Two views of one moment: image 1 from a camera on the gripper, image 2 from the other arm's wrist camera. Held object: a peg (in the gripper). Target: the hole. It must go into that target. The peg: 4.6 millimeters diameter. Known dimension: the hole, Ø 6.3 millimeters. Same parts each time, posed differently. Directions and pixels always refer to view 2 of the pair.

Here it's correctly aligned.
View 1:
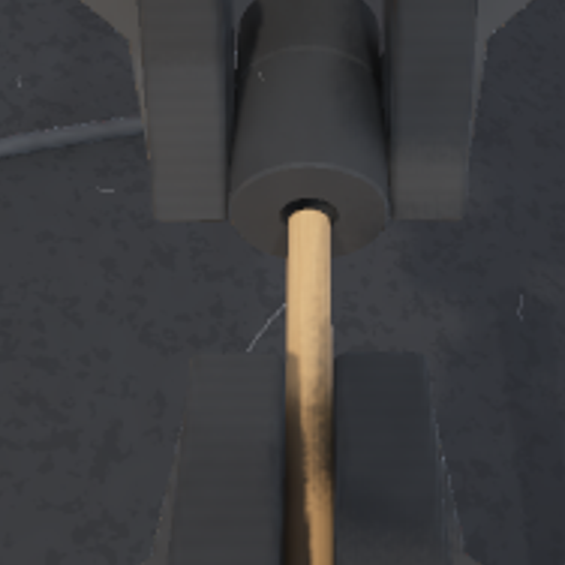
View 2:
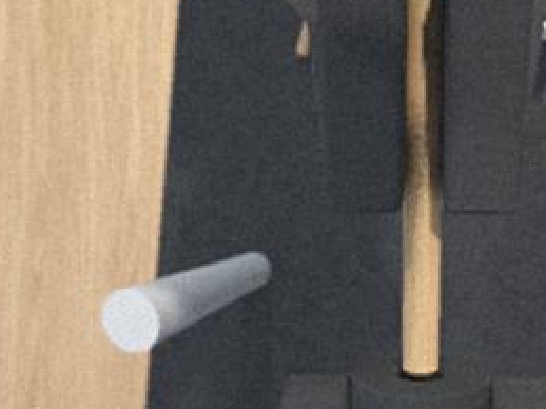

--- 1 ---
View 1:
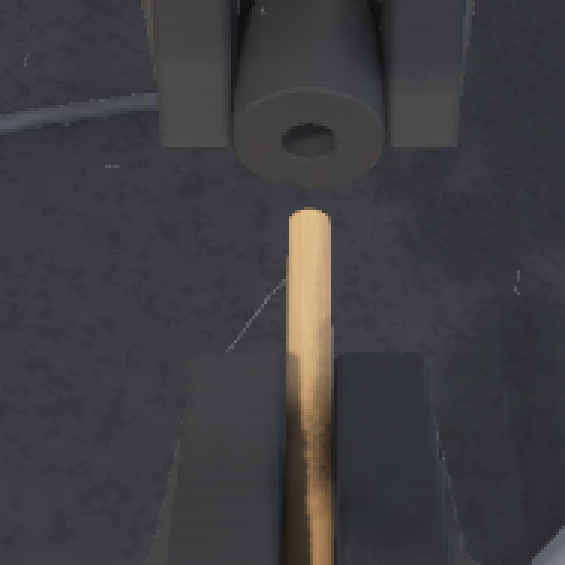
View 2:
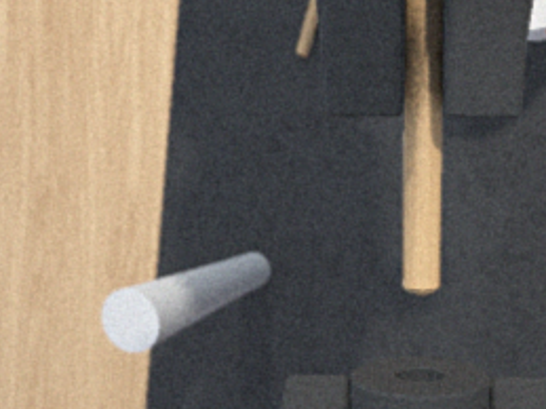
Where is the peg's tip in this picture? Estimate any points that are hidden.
x=421, y=291
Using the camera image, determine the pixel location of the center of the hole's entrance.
x=420, y=374
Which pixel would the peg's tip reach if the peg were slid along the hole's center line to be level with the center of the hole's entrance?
x=419, y=373

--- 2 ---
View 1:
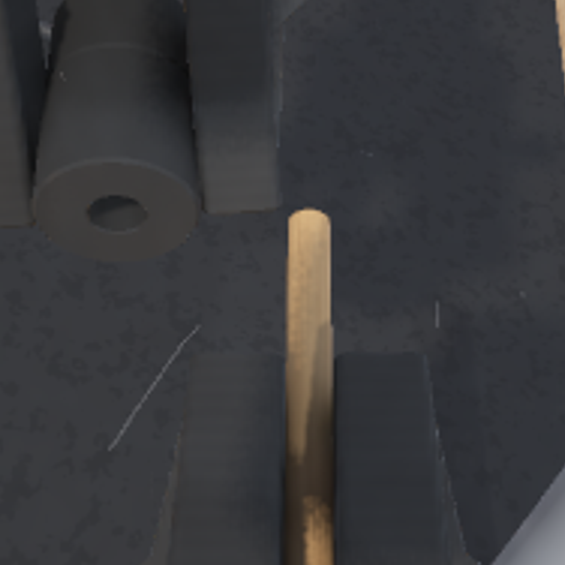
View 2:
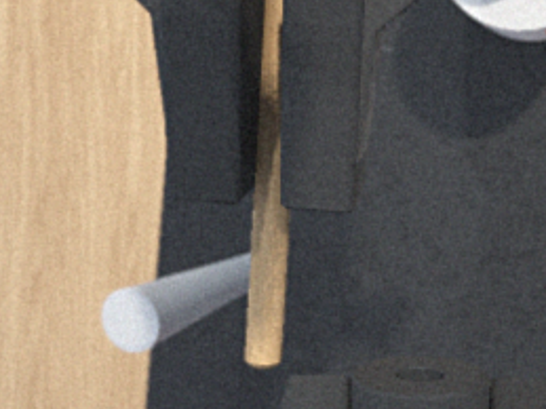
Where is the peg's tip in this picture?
x=262, y=364
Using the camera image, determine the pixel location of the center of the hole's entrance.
x=420, y=374
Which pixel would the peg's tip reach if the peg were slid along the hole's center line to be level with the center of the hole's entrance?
x=262, y=366

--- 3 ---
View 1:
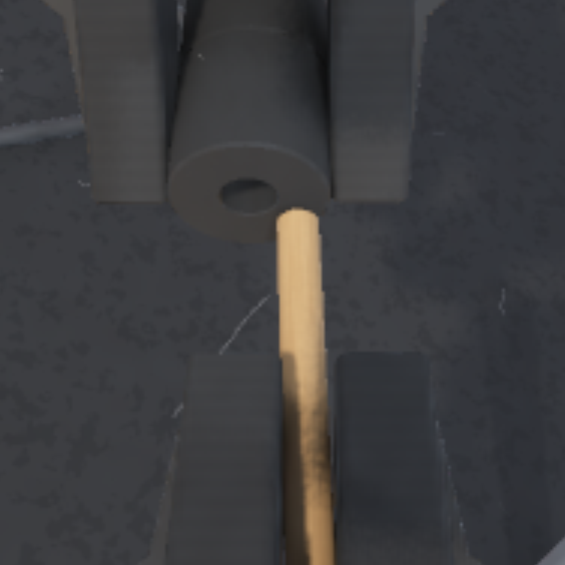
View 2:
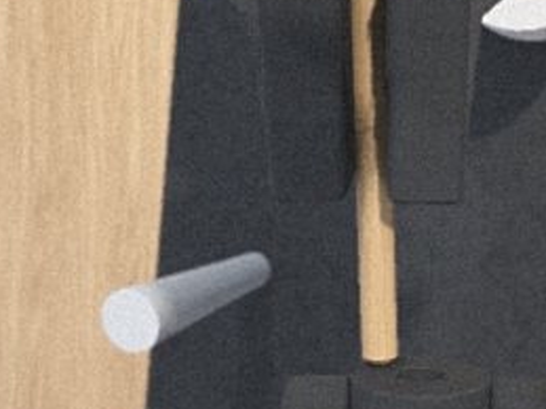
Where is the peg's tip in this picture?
x=380, y=360
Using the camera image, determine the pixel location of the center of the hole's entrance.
x=420, y=374
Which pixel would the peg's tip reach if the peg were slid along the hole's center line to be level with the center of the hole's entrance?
x=380, y=368
